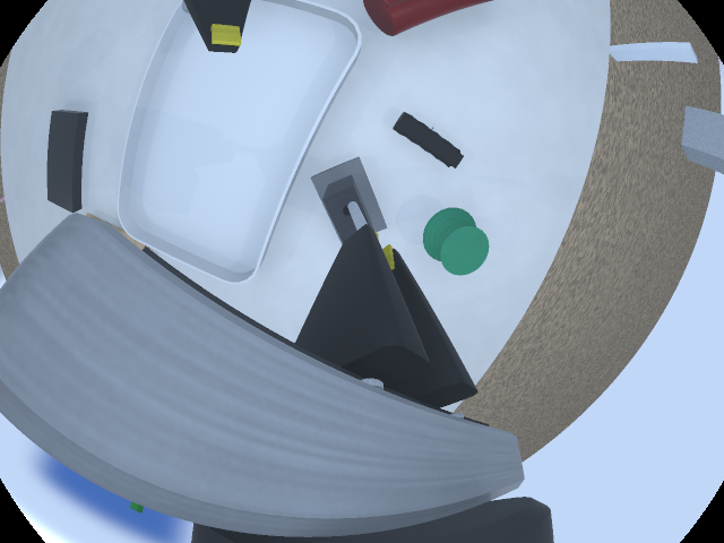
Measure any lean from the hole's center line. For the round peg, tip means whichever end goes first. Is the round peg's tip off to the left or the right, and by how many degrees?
The left, 8°
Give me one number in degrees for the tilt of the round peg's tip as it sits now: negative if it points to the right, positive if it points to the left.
+8°
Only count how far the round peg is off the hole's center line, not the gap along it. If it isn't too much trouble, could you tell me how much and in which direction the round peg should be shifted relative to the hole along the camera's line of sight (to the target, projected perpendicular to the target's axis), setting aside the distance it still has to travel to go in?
2.8 mm away from the camera
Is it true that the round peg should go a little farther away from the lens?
Yes
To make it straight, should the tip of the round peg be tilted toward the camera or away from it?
The tip should be tilted 9° away from the camera.
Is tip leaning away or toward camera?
toward
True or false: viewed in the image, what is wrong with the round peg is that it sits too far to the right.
True
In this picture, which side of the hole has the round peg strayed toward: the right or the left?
It has strayed toward the right.
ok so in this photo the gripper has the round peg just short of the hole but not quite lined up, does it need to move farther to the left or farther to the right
farther to the left
